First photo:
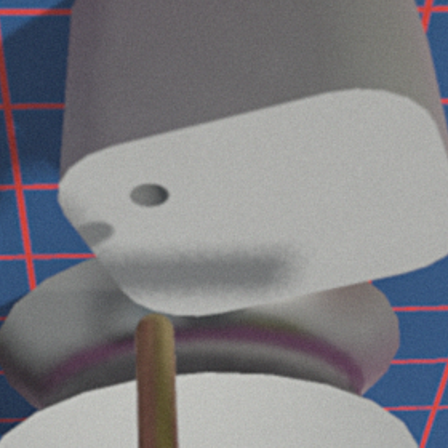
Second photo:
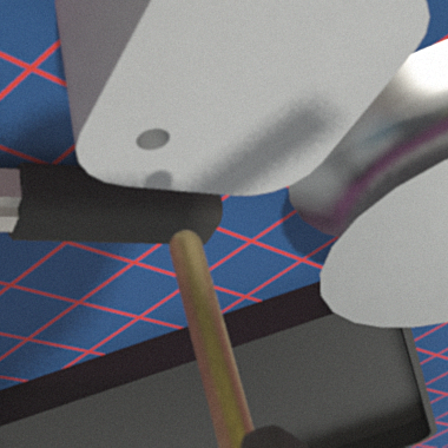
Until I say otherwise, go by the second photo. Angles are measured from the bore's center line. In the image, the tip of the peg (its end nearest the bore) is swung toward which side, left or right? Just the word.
left

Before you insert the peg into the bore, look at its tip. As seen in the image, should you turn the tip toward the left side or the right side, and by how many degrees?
The right side, 2 degrees

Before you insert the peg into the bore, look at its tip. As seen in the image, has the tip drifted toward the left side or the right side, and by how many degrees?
The left side, 2 degrees

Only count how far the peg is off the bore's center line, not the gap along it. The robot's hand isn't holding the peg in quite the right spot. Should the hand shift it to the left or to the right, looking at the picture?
It should shift it to the left.

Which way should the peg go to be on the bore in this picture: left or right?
left
